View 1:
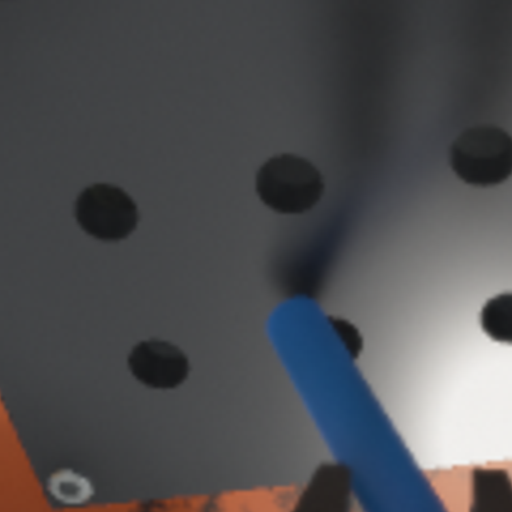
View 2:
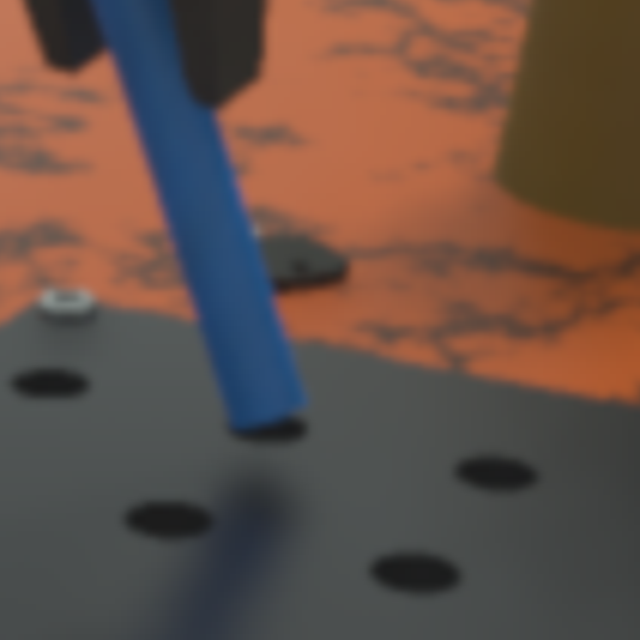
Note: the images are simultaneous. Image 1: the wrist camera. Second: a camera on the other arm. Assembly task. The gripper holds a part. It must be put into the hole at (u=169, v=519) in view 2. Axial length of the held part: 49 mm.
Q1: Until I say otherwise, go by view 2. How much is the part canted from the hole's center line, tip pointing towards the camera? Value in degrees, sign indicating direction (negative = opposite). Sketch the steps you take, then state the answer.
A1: If it were straight, the part would be seen about 67° from end-on
It's seen about 80° from end-on
Its tail end leans 80 - 67 = 13° farther from the camera, so its tip points closer to the camera
So: +13
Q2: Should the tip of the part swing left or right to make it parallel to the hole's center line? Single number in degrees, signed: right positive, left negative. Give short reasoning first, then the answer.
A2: Tip at (269, 414)
30 mm back along its center line: (165, 89)
If it were straight, that would be at (282, 85)
The difference has a component of 117.4 px left
At about 11.47 px/mm, that's 117.4 / 11.47 = 10.2 mm
Its tail end leans asin(10.2 / 30) = 20° that way, so its tip points right
So: -20
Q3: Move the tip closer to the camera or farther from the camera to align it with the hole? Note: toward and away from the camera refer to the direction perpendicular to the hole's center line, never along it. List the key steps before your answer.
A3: View 2: tip at (269, 414), hole at (169, 519)
View 1: tip at (295, 323), hole at (289, 184)
Let g be the gap along the axis, d the offset away from view 2's camera, and s the offset to the right in view 2
s ≈ 8.8 mm
In view 2 it looks 9.9 mm out along the axis: 0.91 g + 0.42 d - 0.01 s = 9.9
In view 1 it looks 4.4 mm across the axis (right is positive): 0.72 d - 0.69 s = 4.4
Solving: g = 4.3 mm, d = 14.5 mm
So: Closer
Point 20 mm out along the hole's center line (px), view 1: (268, 277)
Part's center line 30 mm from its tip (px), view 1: (383, 473)
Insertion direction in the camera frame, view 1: [-0.05, -0.53, 0.84]
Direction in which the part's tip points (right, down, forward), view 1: [-0.44, -0.49, 0.75]
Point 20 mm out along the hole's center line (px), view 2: (172, 302)
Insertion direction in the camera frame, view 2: [-0.05, 0.82, 0.56]
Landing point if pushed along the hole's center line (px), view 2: (267, 457)
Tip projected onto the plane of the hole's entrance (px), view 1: (298, 303)
